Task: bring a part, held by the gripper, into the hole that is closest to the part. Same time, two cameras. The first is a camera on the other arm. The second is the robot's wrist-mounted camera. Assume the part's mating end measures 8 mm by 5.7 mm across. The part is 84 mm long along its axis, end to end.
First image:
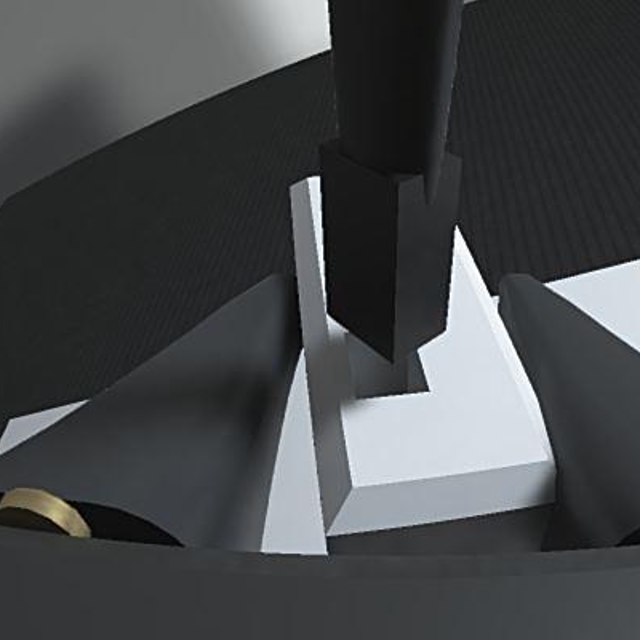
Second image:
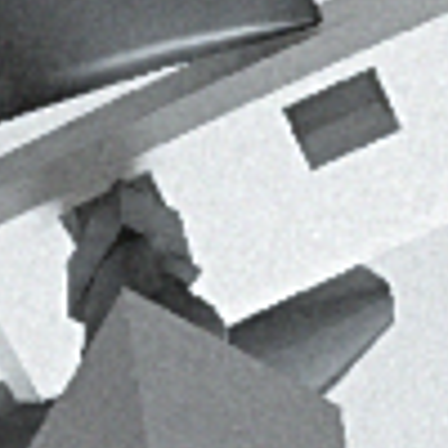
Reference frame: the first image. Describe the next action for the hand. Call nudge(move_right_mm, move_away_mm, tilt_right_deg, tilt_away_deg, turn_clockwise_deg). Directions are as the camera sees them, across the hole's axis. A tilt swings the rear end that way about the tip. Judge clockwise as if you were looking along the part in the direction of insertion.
nudge(0.0, -0.1, 0, 0, 33)
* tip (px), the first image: (385, 325)
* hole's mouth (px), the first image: (385, 360)
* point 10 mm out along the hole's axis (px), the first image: (386, 262)
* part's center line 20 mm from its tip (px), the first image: (390, 84)
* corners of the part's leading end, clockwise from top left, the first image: (329, 316), (378, 290), (442, 333), (393, 364)
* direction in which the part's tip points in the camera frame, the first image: [-0.03, 0.77, 0.64]
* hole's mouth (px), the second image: (119, 224)
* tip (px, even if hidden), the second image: (122, 235)
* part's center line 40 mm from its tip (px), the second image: (147, 408)
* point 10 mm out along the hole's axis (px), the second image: (124, 256)
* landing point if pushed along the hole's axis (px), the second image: (120, 223)
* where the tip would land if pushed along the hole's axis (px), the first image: (384, 359)
